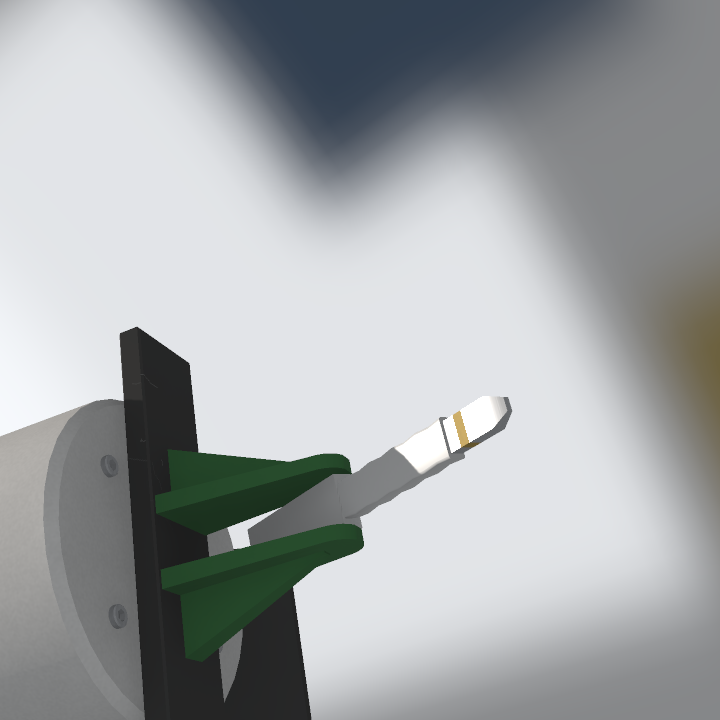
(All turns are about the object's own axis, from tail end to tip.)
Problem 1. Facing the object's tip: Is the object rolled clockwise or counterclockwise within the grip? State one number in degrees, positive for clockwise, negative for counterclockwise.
-6

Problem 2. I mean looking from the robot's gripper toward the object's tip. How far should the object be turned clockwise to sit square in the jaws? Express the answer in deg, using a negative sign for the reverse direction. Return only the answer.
-6

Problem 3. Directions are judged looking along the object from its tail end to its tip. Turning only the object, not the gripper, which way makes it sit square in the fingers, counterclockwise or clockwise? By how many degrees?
Counterclockwise, 6°
